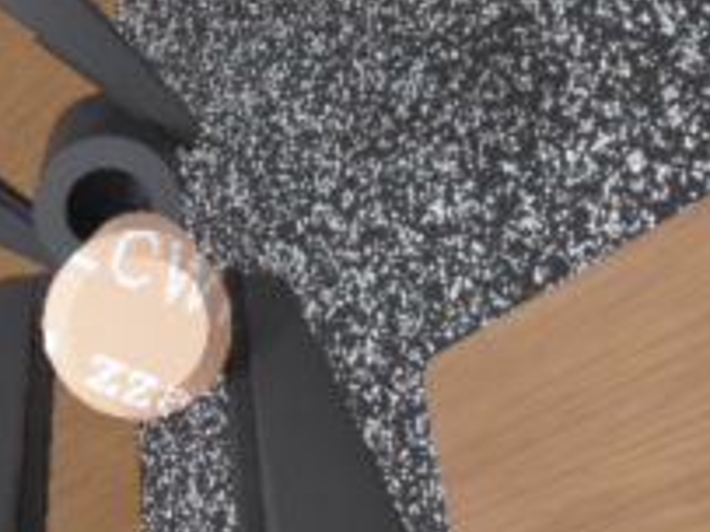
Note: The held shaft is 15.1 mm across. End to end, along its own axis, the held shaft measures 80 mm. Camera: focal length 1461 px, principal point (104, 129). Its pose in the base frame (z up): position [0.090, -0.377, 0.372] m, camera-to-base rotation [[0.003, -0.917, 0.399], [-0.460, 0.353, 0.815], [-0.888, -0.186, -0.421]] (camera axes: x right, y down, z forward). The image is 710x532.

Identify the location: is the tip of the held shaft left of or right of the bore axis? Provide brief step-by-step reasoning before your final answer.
Tip at (140, 268), bore at (108, 210)
Gap along the axis ≈ 61.4 mm
Pushed straight in, it lands at (138, 161)
Its miss has a component of 30.3 px right
Scale that way ≈ 5.69 px/mm
Offset = 30.3 / 5.69 = 5.3 mm
Answer: right
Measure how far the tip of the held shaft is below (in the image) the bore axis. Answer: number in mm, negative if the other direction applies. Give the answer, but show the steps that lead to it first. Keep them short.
Tip at (140, 268), bore at (108, 210)
Gap along the axis ≈ 61.4 mm
Pushed straight in, it lands at (138, 161)
Its miss has a component of 48.4 px up in the image
Scale that way ≈ 5.52 px/mm
Offset = 48.4 / 5.52 = 8.8 mm
Answer: -8.8
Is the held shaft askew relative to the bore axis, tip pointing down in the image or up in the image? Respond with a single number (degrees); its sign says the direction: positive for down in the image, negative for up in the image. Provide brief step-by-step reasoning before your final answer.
Tip at (140, 268)
50 mm back along its center line: (139, 297)
If it were straight, that would be at (143, 419)
The difference has a component of 116.8 px up in the image
At about 9.43 px/mm, that's 116.8 / 9.43 = 12.4 mm
Its rear end leans asin(12.4 / 50) = 14° that way, so its tip points down in the image
Answer: 14
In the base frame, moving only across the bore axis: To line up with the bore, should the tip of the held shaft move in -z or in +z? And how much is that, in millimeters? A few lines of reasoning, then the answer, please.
Move right ≈ -5.3 mm, along [-0.01, -0.47, -0.88]
Move down in the image ≈ 8.8 mm, along [-0.81, 0.52, -0.27]
z: -5.3 × -0.88 + 8.8 × -0.27 = 2.3 mm
Answer: +z, 2.3 mm
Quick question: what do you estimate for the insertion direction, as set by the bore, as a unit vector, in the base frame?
[0.58, 0.71, -0.39]
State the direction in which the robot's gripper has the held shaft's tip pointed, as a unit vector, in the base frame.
[0.36, 0.81, -0.45]
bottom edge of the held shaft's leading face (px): (140, 309)
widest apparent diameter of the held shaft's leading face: 83 px
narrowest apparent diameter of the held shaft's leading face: 82 px
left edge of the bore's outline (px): (64, 209)
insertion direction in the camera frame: [0.02, -0.21, 0.98]
